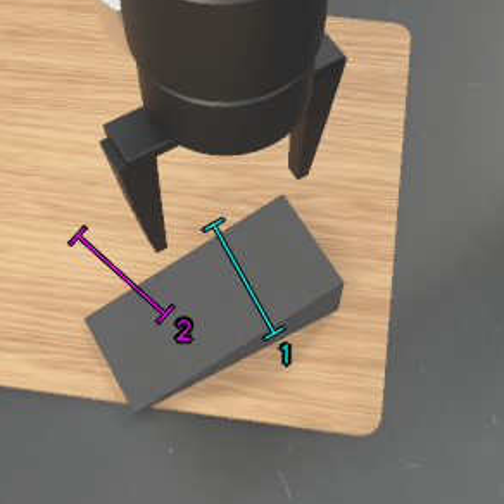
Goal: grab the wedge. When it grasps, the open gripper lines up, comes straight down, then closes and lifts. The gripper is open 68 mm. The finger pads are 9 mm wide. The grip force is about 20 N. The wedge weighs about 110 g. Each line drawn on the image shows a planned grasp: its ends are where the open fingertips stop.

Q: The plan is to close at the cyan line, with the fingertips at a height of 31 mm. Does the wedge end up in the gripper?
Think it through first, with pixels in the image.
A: Open fingertips: [213, 224] and [274, 333]
Way in: clear.
Between the pads: nothing. They close 8 mm short of it.
Answer: No
